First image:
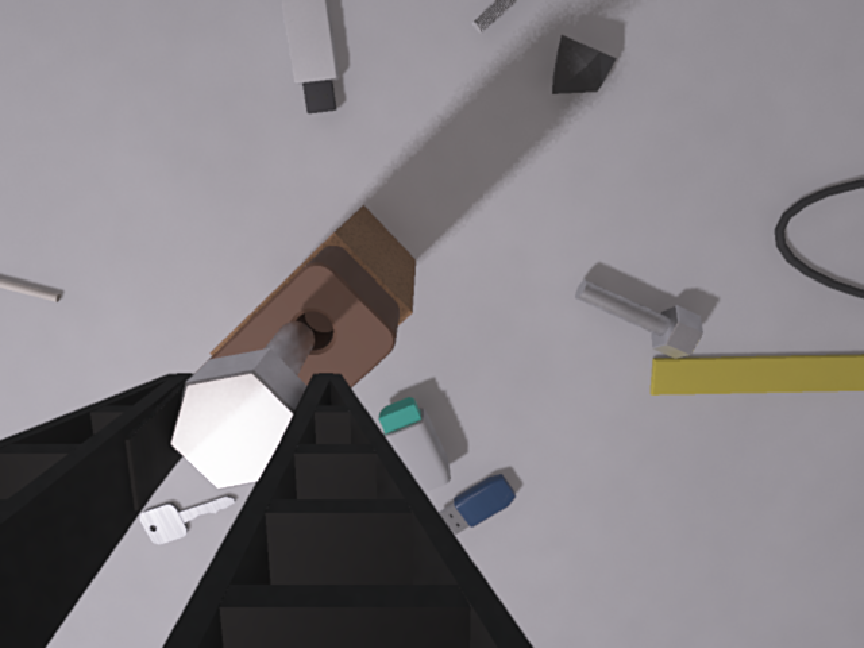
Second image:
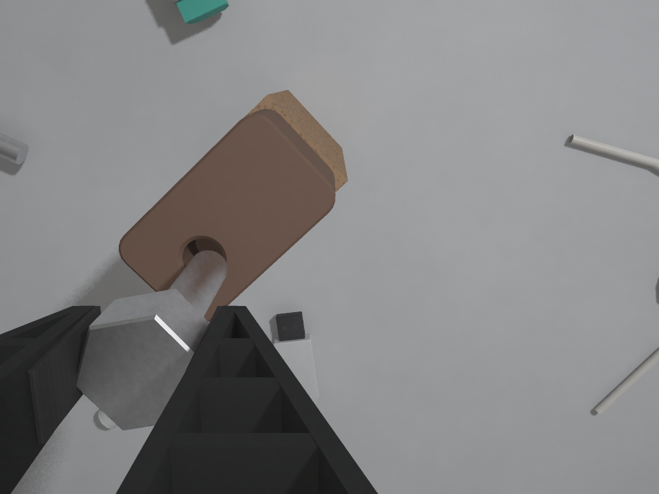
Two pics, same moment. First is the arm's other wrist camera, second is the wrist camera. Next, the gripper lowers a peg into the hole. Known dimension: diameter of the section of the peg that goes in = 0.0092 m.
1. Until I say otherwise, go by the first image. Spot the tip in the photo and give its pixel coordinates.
(295, 339)
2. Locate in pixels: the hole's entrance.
(312, 331)
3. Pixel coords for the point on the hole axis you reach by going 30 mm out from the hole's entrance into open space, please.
(288, 372)
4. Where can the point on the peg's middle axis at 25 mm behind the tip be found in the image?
(274, 372)
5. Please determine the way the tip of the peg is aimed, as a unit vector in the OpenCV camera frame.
[-0.02, -0.23, 0.97]
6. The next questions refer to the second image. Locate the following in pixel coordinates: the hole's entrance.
(202, 259)
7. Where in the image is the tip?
(208, 268)
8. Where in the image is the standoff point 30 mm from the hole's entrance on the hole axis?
(173, 299)
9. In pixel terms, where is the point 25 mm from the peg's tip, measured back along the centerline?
(183, 306)
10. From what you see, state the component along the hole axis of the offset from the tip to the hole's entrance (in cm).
0.7 cm
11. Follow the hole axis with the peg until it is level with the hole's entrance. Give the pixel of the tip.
(214, 260)
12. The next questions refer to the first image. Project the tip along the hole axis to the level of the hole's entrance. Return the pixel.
(301, 331)
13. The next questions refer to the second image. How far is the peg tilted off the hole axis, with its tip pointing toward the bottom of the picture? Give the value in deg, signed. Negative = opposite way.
-1
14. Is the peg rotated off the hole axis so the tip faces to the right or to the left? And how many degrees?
right, 1°
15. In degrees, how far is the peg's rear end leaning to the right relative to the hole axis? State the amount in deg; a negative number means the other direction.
-1
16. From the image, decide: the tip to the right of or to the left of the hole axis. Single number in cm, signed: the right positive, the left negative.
0.3
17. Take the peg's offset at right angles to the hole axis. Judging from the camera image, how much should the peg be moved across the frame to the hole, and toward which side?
3 mm toward the left
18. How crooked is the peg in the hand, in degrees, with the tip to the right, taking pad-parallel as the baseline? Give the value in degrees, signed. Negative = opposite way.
1
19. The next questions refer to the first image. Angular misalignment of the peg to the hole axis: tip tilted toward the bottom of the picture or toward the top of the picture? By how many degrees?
down, 1°
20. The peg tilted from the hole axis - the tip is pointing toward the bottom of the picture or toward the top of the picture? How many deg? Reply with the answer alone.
down, 1°
